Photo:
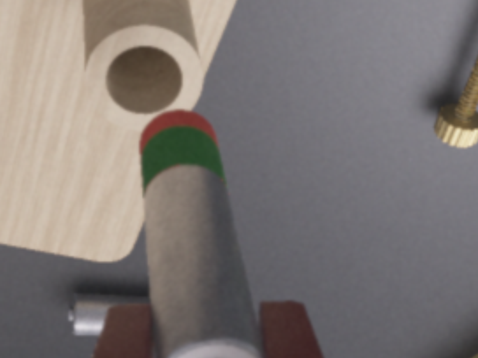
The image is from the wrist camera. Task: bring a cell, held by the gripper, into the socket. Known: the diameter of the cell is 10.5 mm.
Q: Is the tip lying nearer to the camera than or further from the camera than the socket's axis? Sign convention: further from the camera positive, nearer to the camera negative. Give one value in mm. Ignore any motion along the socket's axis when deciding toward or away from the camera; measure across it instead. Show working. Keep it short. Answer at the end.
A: Tip at (177, 144), socket at (144, 81)
Gap along the axis ≈ 16.2 mm
Pushed straight in, it lands at (168, 74)
Its miss has a component of 4.3 px nearer to the camera
Scale that way ≈ 6.1 px/mm
Offset = 4.3 / 6.1 = 0.7 mm
Answer: -0.7
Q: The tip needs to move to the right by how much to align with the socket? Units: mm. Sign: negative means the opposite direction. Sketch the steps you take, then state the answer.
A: Tip at (177, 144), socket at (144, 81)
Gap along the axis ≈ 16.2 mm
Pushed straight in, it lands at (168, 74)
Its miss has a component of 24.3 px to the right
Scale that way ≈ 6.83 px/mm
Offset = 24.3 / 6.83 = 3.6 mm
Answer: -3.6
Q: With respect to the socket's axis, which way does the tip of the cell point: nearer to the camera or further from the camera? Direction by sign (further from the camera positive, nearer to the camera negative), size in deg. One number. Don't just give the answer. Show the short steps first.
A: If it were straight, the cell would be seen about 38° from end-on
It's seen about 30° from end-on
Its rear end leans 38 - 30 = 8° nearer to the camera, so its tip points further from the camera
Answer: +8
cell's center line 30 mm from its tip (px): (199, 286)
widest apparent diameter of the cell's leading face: 75 px
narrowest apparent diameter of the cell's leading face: 68 px
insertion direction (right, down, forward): [-0.11, -0.80, 0.59]
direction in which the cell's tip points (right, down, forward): [-0.10, -0.71, 0.70]
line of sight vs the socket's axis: 33 deg
